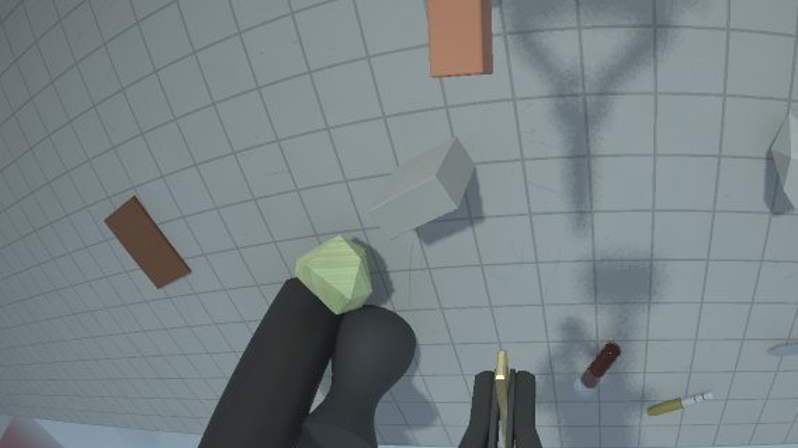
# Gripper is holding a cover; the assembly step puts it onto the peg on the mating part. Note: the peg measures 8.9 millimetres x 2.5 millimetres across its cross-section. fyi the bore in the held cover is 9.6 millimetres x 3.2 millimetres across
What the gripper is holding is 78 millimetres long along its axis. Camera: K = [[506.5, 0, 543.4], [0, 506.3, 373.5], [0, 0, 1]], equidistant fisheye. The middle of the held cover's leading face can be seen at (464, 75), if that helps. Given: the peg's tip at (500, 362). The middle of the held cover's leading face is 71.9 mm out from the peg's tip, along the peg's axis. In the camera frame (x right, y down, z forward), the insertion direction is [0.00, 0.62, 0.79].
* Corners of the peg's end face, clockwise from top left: (498, 350), (505, 350), (503, 376), (496, 376)
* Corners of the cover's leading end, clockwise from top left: (429, 78), (448, 77), (483, 74), (493, 74)
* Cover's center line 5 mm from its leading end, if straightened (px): (461, 42)
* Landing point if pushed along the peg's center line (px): (496, 387)

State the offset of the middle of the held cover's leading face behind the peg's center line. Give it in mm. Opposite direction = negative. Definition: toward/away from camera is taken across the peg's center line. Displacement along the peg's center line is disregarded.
-7.1

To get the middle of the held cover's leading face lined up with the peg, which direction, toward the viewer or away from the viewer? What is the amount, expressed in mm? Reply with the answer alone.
7.1 mm away

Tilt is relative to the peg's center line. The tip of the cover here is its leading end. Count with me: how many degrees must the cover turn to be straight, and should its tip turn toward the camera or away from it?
18 degrees, away from the camera.

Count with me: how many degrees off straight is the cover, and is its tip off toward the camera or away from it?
18 degrees, toward the camera.

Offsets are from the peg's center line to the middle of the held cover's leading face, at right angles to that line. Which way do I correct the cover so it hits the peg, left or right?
right

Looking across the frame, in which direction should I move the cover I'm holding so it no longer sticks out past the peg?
To the right.
